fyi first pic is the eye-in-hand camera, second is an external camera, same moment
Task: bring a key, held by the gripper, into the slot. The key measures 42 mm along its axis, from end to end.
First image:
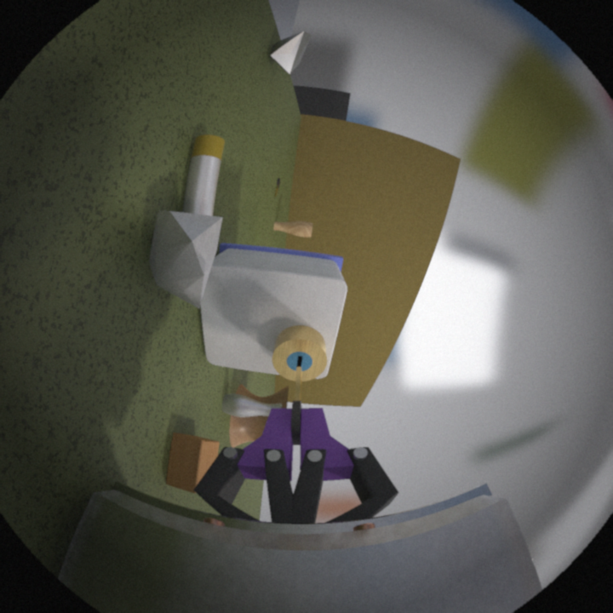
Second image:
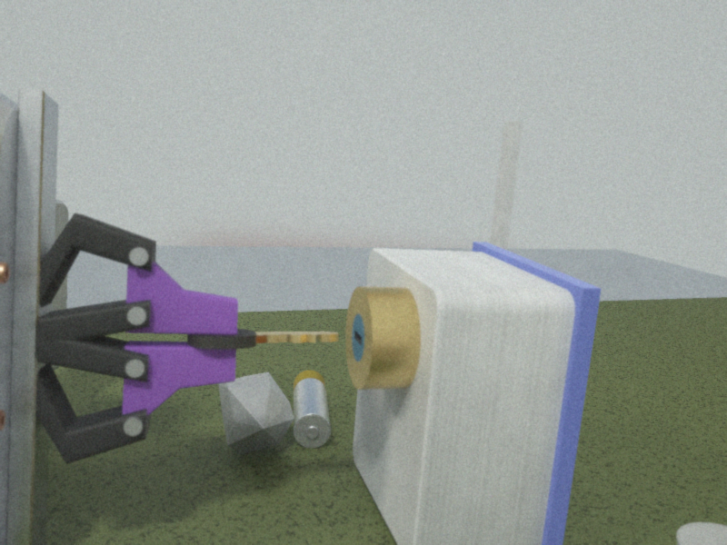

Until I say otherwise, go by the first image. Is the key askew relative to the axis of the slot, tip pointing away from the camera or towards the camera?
towards

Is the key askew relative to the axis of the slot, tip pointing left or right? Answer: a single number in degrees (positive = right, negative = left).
0

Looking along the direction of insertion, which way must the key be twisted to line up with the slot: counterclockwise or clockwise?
clockwise

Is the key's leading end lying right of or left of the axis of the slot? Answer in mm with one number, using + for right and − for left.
0.1
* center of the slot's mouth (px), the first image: (299, 361)
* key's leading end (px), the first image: (299, 368)
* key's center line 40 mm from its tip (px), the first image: (296, 437)
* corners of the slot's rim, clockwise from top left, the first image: (298, 355), (302, 356), (301, 367), (296, 367)
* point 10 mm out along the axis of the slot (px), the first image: (299, 374)
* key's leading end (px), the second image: (337, 336)
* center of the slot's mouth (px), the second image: (358, 337)
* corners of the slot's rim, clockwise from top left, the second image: (354, 329), (362, 337), (361, 346), (354, 337)
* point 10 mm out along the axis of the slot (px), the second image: (324, 337)
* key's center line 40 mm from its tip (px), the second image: (196, 338)
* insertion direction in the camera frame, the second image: [0.96, 0.03, 0.27]
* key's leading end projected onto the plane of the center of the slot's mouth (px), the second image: (357, 336)
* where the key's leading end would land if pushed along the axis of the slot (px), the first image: (299, 360)

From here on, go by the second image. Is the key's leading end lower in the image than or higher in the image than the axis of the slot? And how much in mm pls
higher, 0.2 mm
